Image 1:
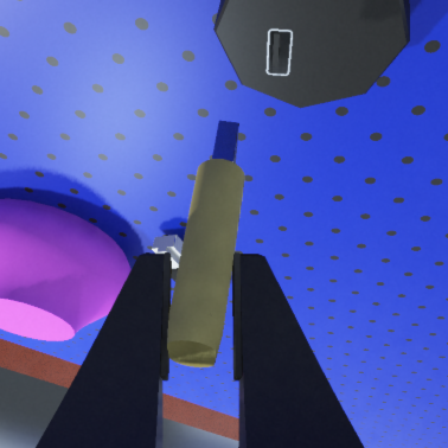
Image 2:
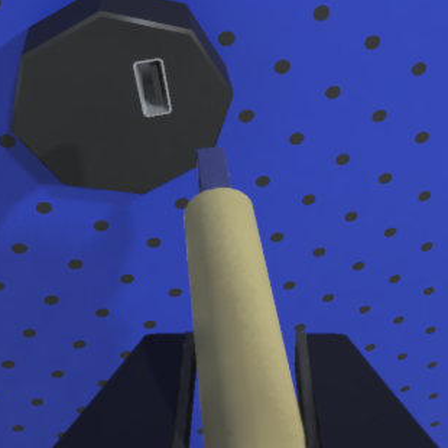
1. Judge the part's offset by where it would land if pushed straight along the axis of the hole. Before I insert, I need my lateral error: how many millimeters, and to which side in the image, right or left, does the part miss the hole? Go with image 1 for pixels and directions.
8.2 mm, left
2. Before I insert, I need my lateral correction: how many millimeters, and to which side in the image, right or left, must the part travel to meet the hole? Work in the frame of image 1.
8.2 mm, right
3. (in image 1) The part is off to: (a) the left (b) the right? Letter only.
a
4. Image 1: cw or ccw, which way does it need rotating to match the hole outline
ccw
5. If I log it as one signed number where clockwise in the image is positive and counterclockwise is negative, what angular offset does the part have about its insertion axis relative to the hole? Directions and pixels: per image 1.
4.2°
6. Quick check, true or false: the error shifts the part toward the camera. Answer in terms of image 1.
False
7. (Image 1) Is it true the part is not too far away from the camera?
No
